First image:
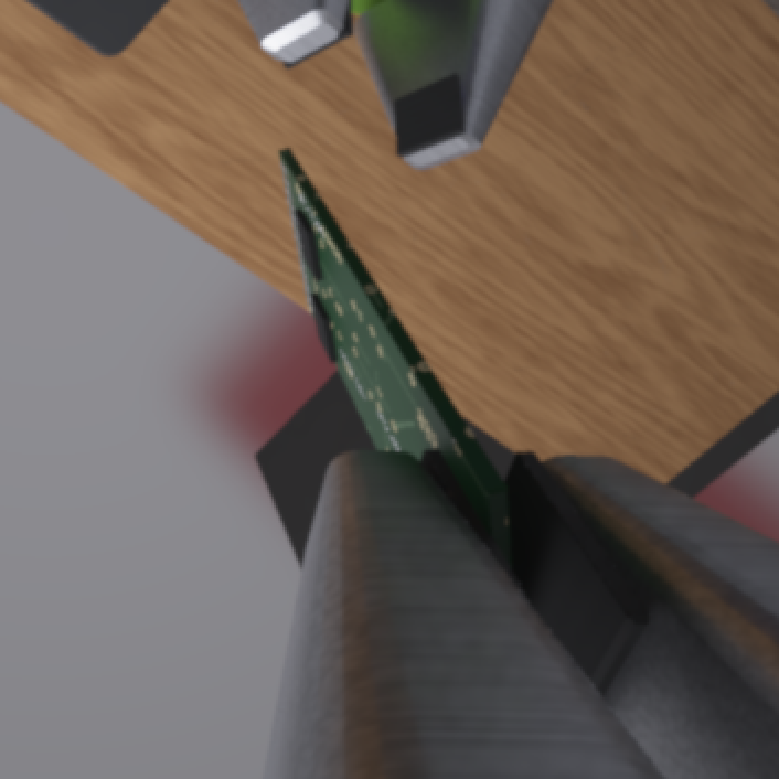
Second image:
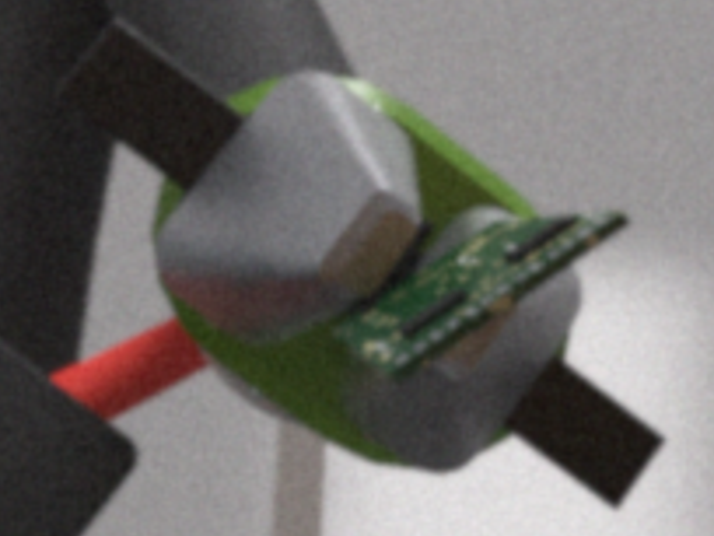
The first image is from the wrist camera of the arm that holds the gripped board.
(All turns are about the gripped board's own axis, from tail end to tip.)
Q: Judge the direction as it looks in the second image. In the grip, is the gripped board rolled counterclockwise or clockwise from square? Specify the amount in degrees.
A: Clockwise, 19°
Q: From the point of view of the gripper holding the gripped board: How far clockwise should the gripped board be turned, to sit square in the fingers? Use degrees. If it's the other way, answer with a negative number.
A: +19
